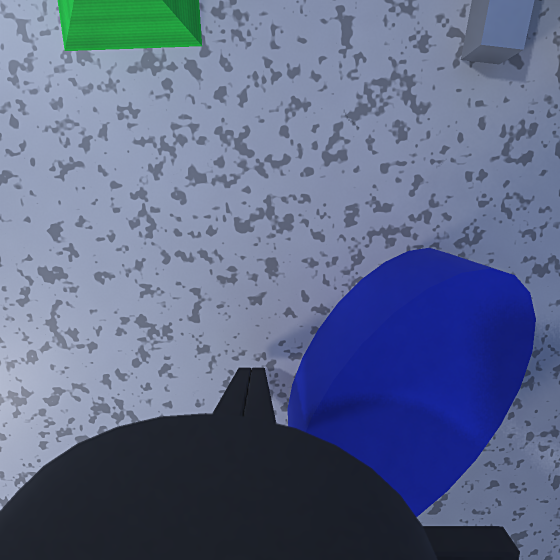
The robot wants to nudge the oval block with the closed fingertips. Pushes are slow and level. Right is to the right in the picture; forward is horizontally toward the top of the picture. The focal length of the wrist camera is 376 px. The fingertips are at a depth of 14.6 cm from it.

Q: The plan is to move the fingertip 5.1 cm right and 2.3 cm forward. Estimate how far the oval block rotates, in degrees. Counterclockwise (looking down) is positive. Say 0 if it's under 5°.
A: -23

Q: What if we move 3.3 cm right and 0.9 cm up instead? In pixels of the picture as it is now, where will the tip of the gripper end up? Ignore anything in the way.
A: [341, 383]
